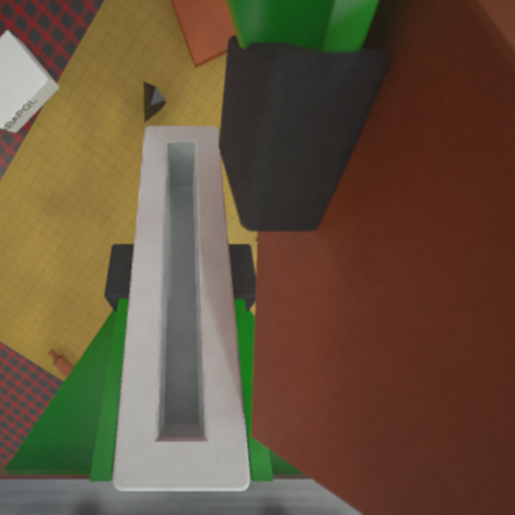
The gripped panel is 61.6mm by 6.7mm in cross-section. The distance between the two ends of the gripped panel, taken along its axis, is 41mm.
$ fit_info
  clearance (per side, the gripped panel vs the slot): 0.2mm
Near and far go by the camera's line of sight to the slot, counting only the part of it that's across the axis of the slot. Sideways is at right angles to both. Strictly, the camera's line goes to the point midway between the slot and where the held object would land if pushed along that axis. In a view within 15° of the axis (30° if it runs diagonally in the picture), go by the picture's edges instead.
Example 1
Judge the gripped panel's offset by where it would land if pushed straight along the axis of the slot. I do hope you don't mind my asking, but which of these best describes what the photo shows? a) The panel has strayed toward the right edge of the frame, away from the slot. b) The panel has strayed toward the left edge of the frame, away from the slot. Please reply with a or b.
a
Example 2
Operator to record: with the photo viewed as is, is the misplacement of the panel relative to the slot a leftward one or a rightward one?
Rightward
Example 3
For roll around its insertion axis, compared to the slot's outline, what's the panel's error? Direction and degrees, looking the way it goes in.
Clockwise 9°
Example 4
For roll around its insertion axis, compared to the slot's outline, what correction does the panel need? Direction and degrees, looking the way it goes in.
Counterclockwise 9°
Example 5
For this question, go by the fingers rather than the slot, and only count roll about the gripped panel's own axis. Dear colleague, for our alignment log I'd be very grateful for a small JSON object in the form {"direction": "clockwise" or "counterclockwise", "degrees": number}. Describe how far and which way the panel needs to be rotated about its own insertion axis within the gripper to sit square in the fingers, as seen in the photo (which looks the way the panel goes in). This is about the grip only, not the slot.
{"direction": "counterclockwise", "degrees": 9}
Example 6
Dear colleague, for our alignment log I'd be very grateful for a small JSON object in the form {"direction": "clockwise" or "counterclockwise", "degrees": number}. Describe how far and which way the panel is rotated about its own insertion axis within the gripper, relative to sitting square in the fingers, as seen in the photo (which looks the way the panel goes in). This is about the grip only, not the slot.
{"direction": "clockwise", "degrees": 9}
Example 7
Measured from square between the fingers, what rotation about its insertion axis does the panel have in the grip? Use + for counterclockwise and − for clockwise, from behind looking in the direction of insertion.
-9°
